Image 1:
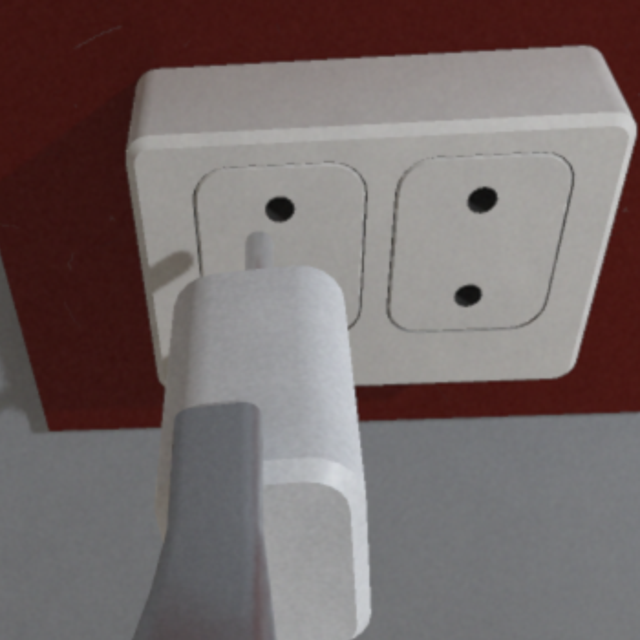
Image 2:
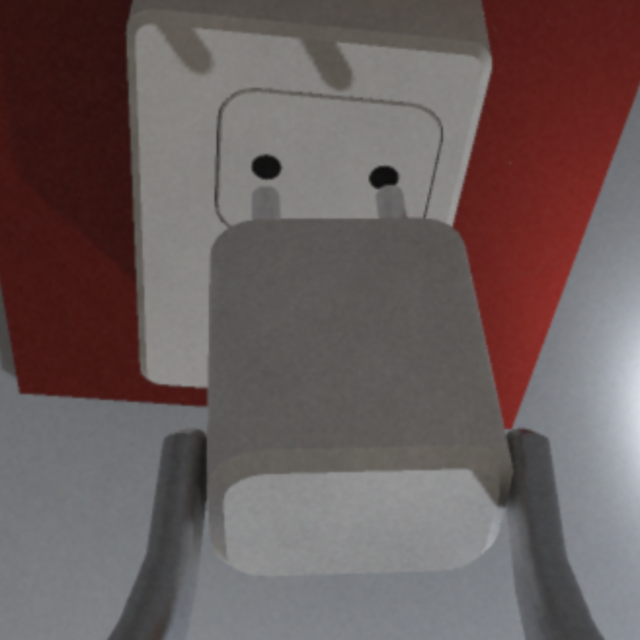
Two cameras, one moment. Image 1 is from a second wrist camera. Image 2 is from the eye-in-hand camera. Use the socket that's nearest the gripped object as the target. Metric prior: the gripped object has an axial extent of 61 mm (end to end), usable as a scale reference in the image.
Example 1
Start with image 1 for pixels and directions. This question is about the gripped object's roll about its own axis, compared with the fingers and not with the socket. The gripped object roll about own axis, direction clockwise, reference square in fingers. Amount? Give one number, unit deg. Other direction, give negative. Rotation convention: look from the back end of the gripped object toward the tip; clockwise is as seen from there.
3.3
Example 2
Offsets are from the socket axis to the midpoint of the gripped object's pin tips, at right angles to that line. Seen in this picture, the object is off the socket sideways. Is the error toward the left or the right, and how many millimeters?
Toward the left, 3 mm
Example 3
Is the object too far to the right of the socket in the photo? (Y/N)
N
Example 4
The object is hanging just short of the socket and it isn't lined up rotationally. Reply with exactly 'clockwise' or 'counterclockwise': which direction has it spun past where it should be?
counterclockwise
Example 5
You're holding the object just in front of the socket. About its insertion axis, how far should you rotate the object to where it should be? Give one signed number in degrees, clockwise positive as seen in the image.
+4.0°
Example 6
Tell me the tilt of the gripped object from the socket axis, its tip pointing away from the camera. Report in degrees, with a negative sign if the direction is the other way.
3.7
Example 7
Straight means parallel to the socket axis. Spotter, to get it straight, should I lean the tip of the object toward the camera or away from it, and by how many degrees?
Toward the camera, 3.7°
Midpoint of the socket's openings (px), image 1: x=281, y=258
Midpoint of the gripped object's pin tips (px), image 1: x=265, y=292
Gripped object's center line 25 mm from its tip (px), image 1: x=266, y=388
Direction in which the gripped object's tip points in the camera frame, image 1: [0.02, -0.72, 0.70]
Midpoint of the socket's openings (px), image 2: x=325, y=172
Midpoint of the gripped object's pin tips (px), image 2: x=327, y=195
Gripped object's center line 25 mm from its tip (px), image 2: x=338, y=308
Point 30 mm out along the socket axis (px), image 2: x=324, y=301
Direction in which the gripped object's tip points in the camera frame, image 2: [-0.06, -0.77, 0.63]
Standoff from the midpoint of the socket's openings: 9 mm
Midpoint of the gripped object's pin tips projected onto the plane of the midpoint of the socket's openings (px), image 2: x=327, y=158
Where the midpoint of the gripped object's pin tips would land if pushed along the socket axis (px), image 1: x=264, y=258
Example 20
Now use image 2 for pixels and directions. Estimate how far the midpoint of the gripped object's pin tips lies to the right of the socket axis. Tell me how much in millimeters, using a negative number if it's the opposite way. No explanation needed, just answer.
0
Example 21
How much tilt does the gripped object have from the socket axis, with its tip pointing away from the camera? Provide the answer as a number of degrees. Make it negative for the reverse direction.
-0.3
